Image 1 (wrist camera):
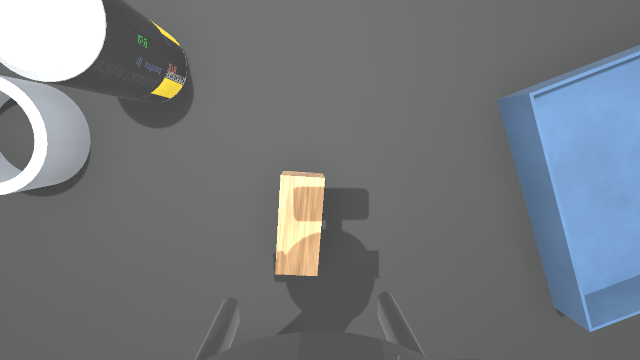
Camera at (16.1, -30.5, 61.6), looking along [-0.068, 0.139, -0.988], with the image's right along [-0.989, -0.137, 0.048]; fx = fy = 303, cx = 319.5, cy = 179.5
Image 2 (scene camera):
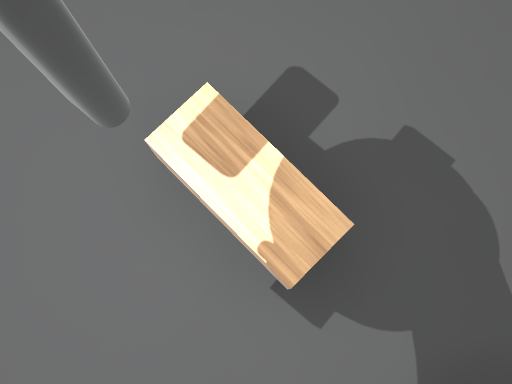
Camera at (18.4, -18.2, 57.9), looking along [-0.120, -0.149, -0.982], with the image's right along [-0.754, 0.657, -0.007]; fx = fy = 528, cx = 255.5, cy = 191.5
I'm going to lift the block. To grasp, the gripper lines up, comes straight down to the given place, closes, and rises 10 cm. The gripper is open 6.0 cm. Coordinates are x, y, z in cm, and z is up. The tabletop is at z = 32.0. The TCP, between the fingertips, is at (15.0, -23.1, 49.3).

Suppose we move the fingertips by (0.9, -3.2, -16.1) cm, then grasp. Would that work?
Yes
